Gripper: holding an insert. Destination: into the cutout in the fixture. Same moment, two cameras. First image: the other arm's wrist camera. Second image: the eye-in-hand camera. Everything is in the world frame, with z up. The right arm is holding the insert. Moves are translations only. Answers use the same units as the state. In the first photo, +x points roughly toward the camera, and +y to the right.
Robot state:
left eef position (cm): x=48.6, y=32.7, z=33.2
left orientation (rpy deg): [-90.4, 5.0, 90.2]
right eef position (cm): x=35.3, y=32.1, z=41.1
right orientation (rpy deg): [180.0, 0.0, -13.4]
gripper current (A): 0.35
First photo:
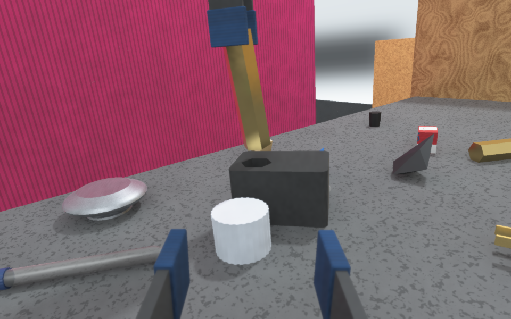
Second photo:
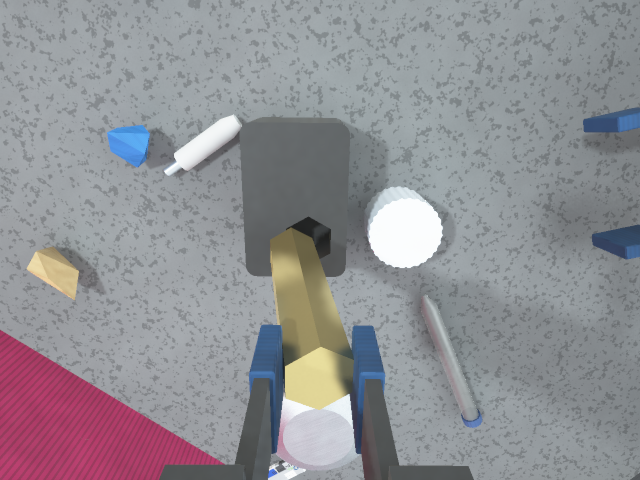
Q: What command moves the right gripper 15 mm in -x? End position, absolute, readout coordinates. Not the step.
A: x=33.8, y=32.1, z=41.1
